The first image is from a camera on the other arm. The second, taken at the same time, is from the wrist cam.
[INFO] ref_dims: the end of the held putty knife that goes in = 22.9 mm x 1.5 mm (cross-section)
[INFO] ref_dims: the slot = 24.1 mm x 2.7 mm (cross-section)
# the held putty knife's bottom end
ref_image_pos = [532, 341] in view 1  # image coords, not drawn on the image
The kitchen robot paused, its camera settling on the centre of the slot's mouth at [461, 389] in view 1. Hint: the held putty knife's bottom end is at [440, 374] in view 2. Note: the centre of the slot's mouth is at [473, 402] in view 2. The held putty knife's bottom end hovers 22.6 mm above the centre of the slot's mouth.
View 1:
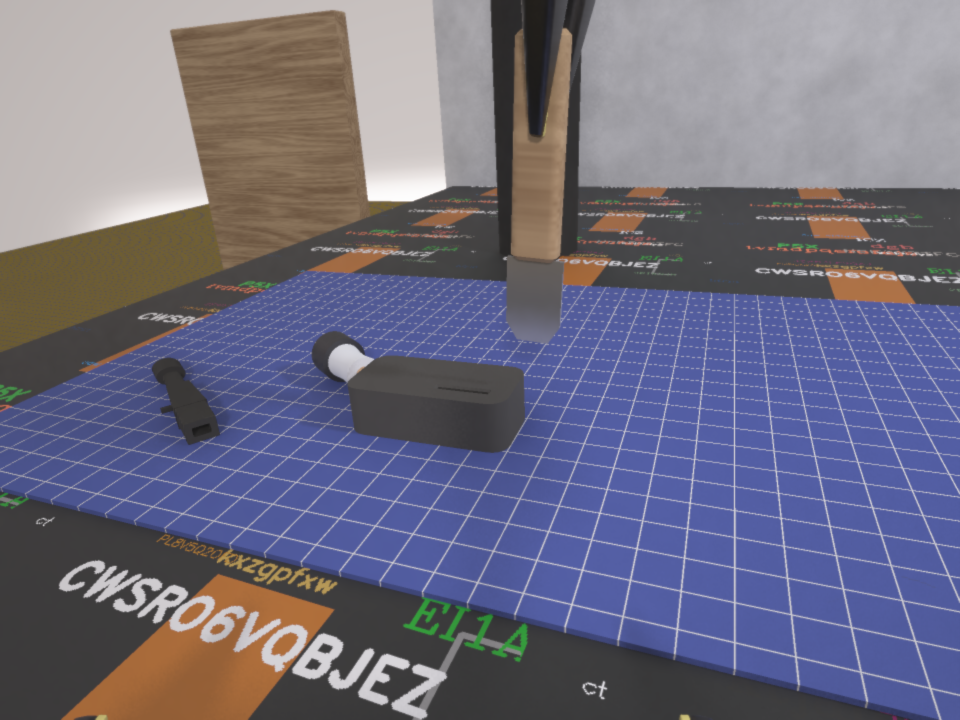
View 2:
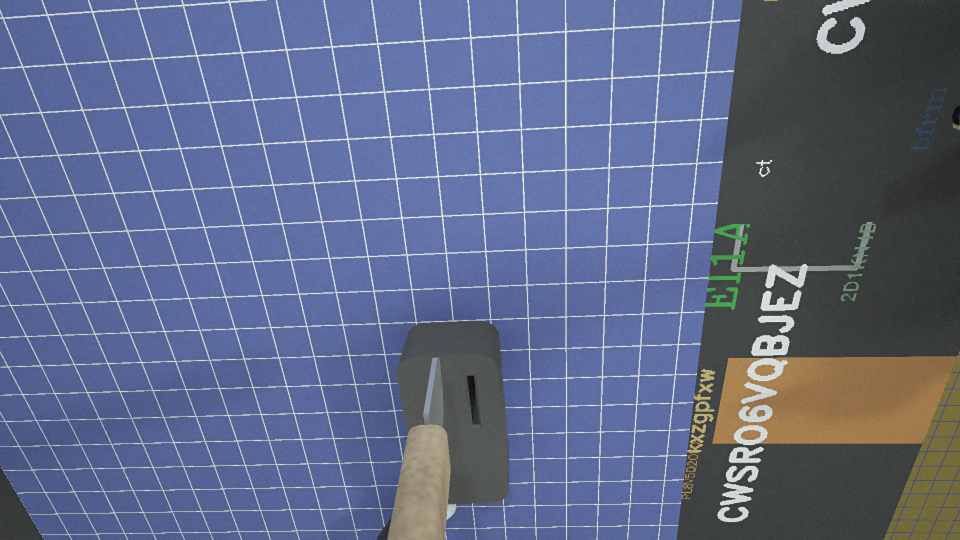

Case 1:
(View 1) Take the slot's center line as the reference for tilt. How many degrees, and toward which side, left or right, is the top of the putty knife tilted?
2.7 degrees, right
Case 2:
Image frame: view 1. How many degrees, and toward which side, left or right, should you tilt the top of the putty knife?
2.7 degrees, left
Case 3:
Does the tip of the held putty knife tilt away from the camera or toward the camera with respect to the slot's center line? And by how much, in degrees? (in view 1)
away, 3.3°
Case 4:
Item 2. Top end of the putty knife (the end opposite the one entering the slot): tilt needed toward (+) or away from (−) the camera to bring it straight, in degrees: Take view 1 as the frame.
-3.3°
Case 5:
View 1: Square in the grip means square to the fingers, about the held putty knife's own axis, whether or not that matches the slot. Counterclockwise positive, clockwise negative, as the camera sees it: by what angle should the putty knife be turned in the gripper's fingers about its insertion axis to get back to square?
-3.1°
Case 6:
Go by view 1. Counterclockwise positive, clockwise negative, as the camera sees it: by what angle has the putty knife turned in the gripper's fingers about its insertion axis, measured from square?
3.1°
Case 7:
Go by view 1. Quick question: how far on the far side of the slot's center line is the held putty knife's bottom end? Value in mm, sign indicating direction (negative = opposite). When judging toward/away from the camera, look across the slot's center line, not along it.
-3.6
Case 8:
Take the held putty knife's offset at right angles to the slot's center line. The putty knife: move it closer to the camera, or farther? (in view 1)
Farther
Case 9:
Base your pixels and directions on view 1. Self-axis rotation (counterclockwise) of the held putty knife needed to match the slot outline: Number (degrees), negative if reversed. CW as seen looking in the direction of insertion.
1.5
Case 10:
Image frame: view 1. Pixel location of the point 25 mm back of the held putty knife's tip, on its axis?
[534, 284]
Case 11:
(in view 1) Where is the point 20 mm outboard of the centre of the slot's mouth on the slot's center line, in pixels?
[458, 347]
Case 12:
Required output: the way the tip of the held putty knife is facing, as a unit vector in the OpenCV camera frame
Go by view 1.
[0.01, 0.89, 0.45]
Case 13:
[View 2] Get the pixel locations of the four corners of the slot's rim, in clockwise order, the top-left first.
[466, 377], [473, 377], [479, 426], [472, 426]
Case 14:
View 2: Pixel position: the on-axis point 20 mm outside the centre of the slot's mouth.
[470, 439]
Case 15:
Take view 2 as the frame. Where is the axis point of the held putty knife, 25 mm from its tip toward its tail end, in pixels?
[433, 423]
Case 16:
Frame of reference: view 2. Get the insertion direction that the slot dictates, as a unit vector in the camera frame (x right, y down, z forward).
[0.03, -0.45, 0.89]
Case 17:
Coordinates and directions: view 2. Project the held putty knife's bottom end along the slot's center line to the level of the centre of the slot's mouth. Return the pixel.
[446, 336]
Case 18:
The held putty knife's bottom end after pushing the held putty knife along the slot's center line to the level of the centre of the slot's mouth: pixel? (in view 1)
[533, 389]
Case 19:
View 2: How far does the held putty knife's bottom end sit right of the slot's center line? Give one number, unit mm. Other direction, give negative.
-12.9
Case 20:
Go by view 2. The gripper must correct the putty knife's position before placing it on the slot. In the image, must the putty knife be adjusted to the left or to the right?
To the right
